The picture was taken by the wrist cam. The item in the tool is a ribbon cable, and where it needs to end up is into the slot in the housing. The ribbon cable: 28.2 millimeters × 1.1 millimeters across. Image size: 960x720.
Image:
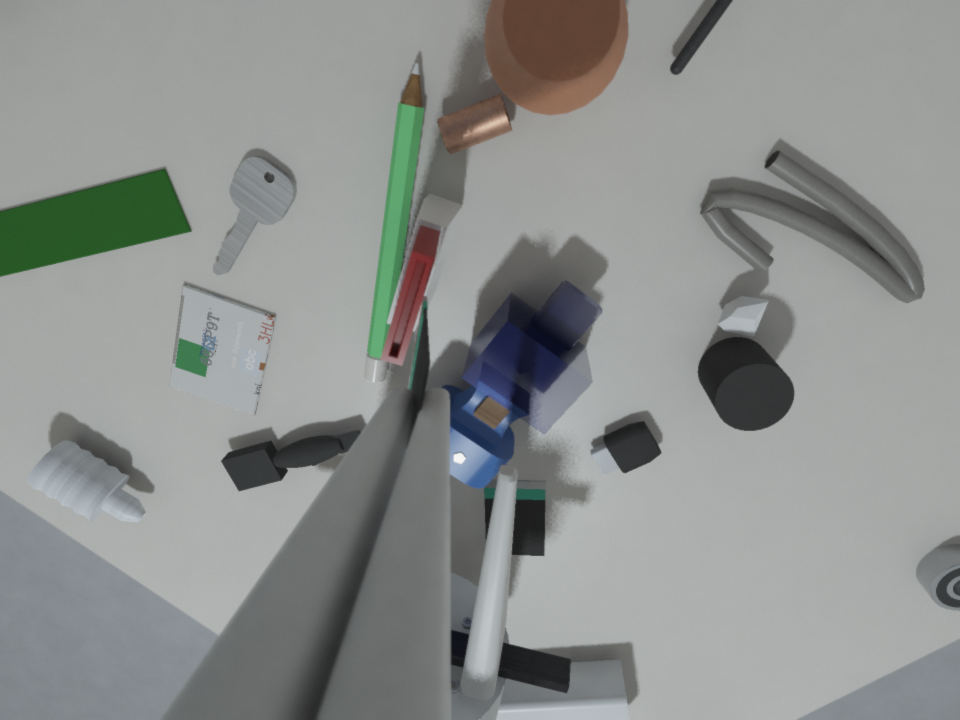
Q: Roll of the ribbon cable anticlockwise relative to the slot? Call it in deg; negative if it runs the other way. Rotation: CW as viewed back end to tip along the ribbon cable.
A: 7

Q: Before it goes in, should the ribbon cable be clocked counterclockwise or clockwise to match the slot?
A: clockwise

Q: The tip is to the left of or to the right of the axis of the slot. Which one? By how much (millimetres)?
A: right, 4.7 mm

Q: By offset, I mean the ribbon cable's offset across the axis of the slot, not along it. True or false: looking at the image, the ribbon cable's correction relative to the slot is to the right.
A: False

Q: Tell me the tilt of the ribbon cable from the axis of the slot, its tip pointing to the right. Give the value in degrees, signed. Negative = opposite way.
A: -4

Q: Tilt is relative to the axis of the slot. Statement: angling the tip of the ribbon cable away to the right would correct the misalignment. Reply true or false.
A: true

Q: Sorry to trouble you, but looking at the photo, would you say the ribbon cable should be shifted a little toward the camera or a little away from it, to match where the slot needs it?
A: toward

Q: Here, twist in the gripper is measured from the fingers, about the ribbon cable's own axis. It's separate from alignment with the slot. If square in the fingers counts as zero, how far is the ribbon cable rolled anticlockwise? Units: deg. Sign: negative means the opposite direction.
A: -12

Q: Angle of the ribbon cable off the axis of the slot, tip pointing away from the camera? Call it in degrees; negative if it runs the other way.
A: 3

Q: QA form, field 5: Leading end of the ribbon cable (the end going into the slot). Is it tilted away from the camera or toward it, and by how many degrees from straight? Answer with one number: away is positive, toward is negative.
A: 3°

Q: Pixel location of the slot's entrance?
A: x=406, y=311

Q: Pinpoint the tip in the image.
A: x=416, y=344

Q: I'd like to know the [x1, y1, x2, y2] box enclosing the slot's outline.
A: [389, 260, 425, 357]

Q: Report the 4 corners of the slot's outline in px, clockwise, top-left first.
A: x=417, y=260, x=425, y=263, x=396, y=357, x=389, y=355

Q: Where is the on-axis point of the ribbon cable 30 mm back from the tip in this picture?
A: x=417, y=394

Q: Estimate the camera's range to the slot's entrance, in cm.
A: 16.6 cm

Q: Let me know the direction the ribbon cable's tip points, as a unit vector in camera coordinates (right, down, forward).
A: [-0.10, -0.40, 0.91]

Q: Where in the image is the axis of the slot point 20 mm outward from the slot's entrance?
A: x=399, y=340

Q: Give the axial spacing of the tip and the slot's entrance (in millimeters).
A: 5.0 mm

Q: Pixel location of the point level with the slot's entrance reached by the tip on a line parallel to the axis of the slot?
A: x=418, y=337
